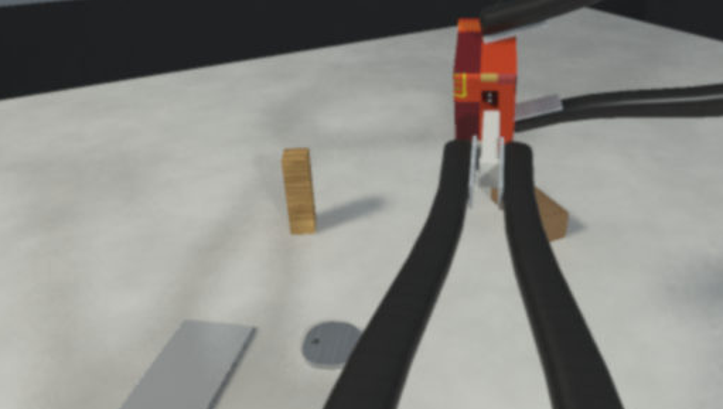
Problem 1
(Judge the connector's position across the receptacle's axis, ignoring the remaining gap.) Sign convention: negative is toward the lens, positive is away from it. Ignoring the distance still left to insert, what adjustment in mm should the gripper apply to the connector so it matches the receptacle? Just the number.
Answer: -1.4

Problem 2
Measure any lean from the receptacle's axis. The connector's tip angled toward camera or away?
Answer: away

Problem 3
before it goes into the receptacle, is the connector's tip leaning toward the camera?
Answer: no

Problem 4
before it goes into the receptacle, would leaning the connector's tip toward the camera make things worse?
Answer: no

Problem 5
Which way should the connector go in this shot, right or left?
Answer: It should go left.

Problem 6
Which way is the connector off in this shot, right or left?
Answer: It's off to the right.

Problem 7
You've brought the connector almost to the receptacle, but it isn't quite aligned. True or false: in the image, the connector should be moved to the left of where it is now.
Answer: True
